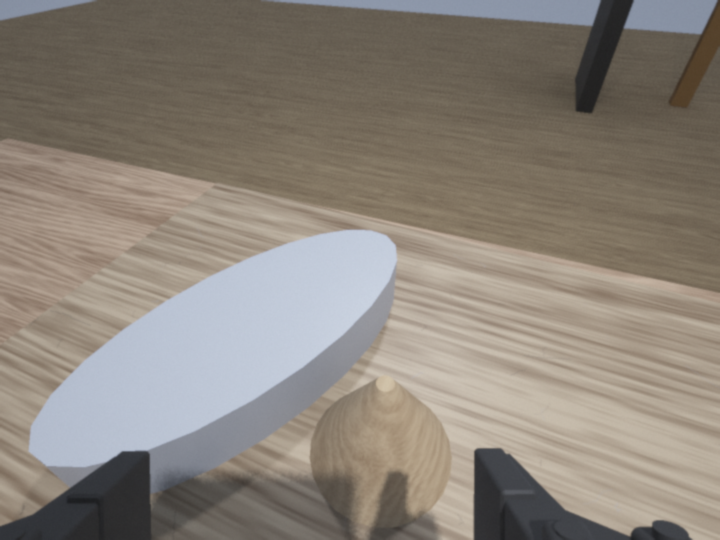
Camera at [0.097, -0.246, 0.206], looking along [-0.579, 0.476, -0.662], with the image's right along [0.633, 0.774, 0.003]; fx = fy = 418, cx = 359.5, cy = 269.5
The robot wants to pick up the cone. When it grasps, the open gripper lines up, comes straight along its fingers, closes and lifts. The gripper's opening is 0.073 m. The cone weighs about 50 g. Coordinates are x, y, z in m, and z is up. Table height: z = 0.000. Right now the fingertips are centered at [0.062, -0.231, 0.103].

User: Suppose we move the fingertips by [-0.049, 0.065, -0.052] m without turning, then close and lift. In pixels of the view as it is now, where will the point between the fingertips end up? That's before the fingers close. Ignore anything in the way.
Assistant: [379, 357]

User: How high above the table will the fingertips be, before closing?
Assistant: 0.051 m

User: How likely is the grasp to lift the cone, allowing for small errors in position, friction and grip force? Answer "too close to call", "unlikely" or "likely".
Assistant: unlikely
